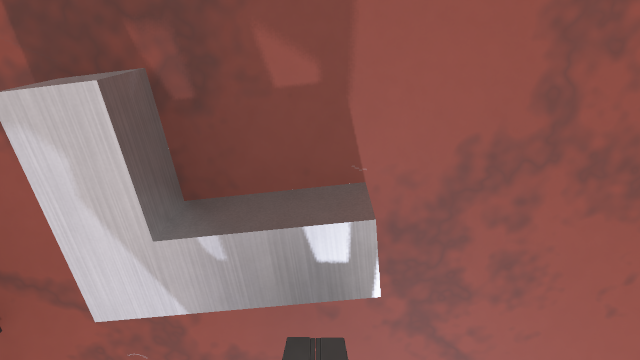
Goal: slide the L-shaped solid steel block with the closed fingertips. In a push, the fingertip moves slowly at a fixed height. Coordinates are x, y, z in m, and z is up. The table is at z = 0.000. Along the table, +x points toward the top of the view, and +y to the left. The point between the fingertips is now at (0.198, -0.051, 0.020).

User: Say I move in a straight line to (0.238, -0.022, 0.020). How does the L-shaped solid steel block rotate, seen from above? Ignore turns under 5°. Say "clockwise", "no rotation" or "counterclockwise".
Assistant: no rotation

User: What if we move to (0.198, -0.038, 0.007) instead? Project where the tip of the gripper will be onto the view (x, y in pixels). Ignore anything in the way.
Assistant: (284, 331)
